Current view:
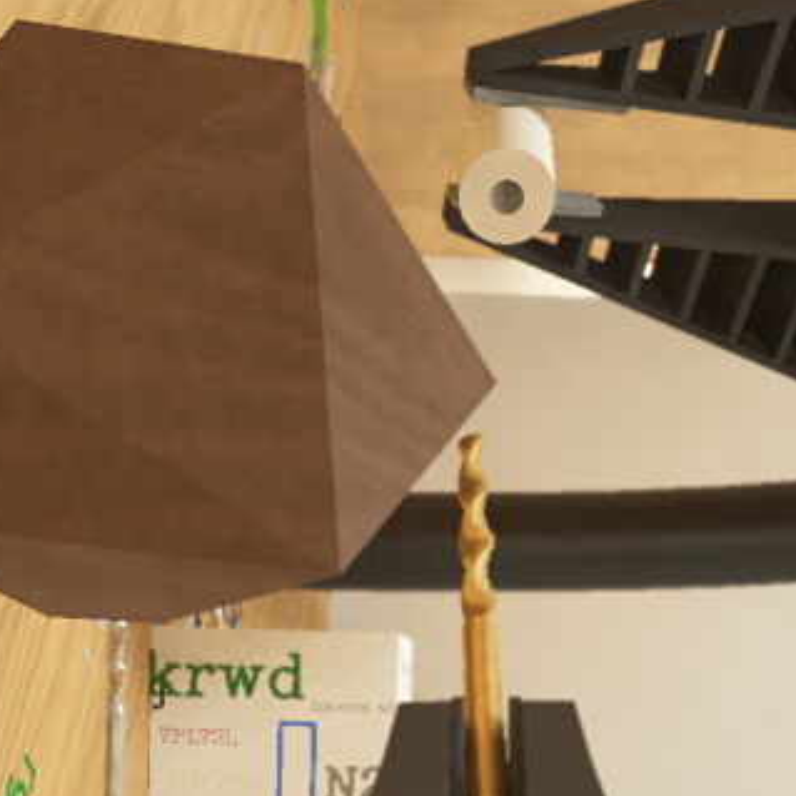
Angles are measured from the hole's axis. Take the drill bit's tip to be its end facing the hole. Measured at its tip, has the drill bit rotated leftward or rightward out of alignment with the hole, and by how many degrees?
Leftward, 2°
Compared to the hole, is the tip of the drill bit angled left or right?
Left.
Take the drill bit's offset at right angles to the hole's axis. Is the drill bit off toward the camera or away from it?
away
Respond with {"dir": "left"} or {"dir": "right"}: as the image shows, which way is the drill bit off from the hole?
{"dir": "left"}
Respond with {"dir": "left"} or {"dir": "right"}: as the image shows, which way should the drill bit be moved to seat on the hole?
{"dir": "right"}
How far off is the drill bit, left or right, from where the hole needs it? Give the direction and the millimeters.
5.2 mm left
